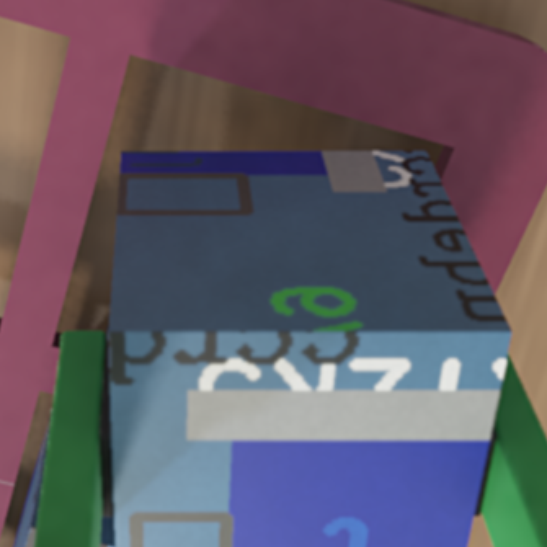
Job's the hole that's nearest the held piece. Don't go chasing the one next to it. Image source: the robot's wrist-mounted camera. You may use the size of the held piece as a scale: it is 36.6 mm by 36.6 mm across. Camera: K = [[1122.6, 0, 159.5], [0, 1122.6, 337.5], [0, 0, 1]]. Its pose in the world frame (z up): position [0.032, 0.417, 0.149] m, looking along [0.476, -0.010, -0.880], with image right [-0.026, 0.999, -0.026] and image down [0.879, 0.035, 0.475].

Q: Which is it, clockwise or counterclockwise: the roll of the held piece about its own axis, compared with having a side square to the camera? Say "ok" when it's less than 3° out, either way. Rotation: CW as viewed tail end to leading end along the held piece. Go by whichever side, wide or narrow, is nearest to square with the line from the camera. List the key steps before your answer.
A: Across its leading end, its midline runs from (123, 282) to (407, 282)
Square to the camera, that would run from (126, 304) to (408, 259)
So it's rolled about 10° clockwise
Answer: Clockwise
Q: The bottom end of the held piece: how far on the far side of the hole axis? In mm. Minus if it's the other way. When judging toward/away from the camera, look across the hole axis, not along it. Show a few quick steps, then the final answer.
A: Leading end at (265, 282), hole at (242, 252)
Gap along the axis ≈ 4.8 mm
Pushed straight in, it lands at (263, 266)
Its miss has a component of 16.8 px to the far side
Scale that way ≈ 6.88 px/mm
Offset = 16.8 / 6.88 = 2.4 mm
Answer: +2.4
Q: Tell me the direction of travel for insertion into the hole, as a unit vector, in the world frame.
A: [0.00, 0.00, -1.00]
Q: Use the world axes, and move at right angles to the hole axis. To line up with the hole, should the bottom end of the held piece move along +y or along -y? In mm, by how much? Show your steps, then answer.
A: Move right ≈ -2.5 mm, along [-0.17, 0.99, 0.00]
Move to the far side ≈ -2.4 mm, along [0.99, 0.17, 0.00]
y: -2.5 × 0.99 + -2.4 × 0.17 = -2.9 mm
Answer: -y, 2.9 mm
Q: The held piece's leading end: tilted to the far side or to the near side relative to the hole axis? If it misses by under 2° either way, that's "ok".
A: Near side
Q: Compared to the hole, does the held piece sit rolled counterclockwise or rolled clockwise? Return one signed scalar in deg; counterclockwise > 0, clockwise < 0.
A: +16
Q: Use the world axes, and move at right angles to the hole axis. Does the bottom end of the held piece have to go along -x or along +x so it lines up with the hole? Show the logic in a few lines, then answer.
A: Move right ≈ -2.5 mm, along [-0.17, 0.99, 0.00]
Move to the far side ≈ -2.4 mm, along [0.99, 0.17, 0.00]
x: -2.5 × -0.17 + -2.4 × 0.99 = -2.0 mm
Answer: -x
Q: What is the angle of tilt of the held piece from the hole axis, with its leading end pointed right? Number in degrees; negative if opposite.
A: -1
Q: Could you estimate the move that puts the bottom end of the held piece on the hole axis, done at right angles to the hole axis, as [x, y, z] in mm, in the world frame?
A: [-2.0, -2.9, 0.0]
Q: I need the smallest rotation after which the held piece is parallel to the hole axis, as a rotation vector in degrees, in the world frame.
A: [2, -5, 0]
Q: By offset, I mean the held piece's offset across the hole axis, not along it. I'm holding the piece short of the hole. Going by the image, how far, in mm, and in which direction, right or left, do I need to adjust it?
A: 2.5 mm, left
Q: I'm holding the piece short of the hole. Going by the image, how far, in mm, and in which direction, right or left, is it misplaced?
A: 2.5 mm, right
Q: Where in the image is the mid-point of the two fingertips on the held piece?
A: (277, 363)
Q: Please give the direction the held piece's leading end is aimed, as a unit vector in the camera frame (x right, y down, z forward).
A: [0.00, -0.55, 0.83]
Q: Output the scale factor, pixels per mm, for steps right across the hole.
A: 7.6
